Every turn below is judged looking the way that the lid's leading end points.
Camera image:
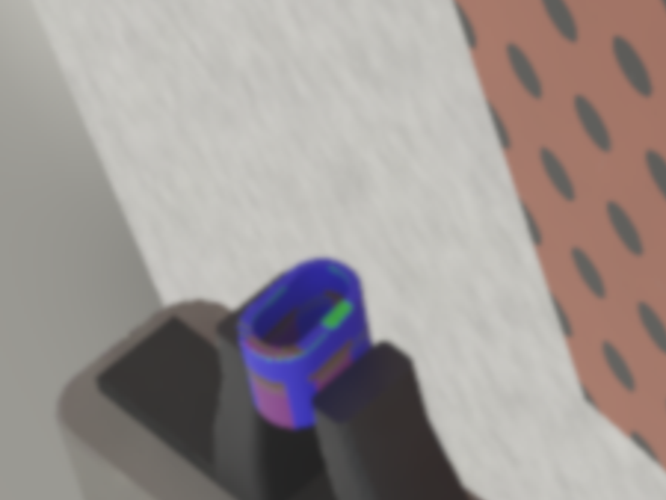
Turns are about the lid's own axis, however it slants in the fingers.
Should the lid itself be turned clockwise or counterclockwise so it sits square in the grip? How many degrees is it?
Counterclockwise, 5.5°

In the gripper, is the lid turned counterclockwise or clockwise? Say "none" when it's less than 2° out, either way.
Clockwise
